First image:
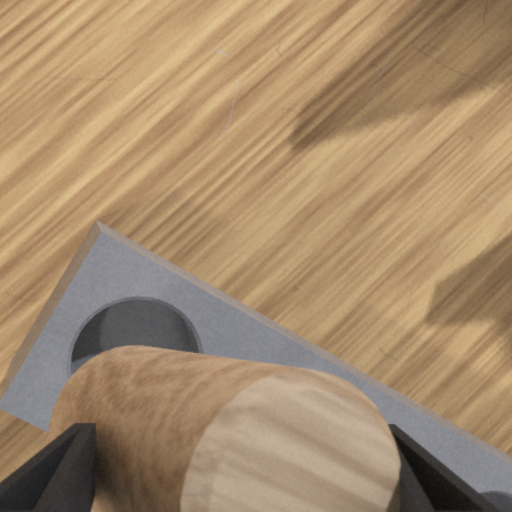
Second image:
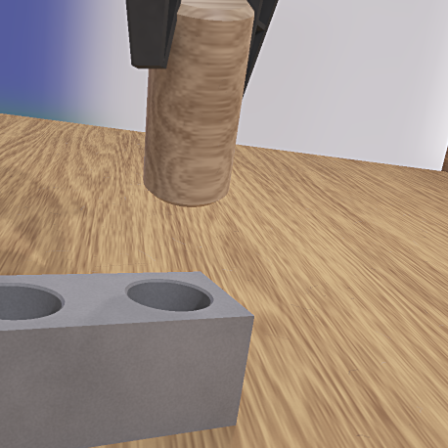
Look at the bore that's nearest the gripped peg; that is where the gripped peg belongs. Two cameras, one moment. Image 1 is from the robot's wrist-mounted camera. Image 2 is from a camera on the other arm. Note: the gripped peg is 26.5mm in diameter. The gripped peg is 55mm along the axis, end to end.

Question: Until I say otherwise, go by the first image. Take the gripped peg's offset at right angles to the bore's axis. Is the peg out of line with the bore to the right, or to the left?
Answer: left
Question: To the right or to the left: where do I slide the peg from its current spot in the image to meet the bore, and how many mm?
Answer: To the right, 5 mm
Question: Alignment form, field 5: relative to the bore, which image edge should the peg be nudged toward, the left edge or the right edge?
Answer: Right edge
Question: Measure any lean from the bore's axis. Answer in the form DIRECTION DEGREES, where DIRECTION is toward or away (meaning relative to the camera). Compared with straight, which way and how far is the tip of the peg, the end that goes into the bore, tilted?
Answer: away 5.3
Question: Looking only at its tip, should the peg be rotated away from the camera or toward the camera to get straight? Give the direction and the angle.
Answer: Toward the camera, 5.3°
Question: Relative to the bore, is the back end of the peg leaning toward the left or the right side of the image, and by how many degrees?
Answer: Toward the right side, 17.0 degrees
